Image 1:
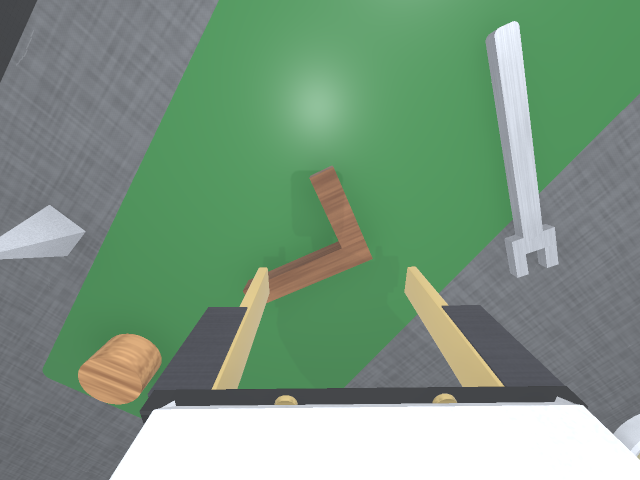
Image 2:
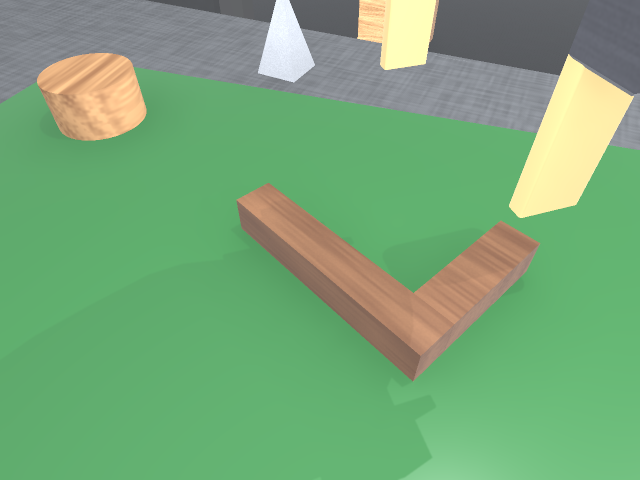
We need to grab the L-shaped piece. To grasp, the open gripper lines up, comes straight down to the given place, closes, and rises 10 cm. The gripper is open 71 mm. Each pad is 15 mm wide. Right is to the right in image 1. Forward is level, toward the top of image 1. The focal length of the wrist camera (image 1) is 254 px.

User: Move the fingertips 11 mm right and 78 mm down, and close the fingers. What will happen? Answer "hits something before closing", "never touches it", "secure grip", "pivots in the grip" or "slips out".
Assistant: secure grip

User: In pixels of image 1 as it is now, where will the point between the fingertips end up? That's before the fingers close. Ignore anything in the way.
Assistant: (343, 234)
